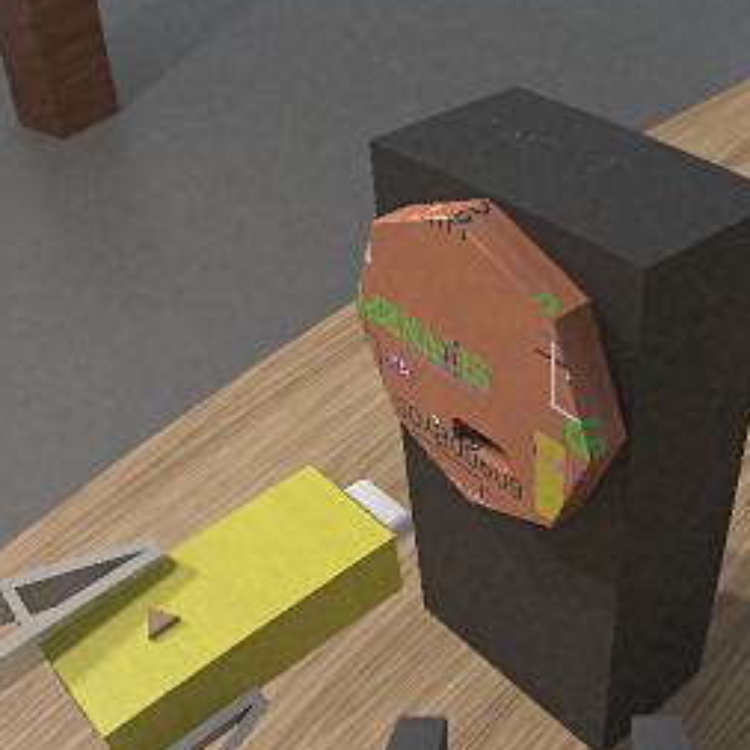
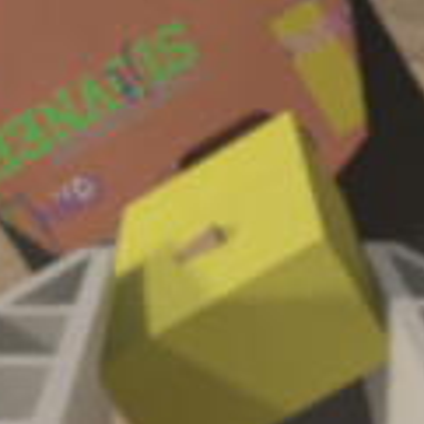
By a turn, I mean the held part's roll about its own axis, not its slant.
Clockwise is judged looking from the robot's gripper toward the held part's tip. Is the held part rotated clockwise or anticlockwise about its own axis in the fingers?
Anticlockwise
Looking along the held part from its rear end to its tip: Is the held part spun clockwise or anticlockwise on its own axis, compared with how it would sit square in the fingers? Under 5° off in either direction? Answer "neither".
Anticlockwise
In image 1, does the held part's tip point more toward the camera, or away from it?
Away
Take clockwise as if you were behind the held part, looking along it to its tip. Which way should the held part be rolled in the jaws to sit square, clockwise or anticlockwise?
Clockwise
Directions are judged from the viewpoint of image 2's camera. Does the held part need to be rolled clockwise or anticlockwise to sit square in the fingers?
Clockwise
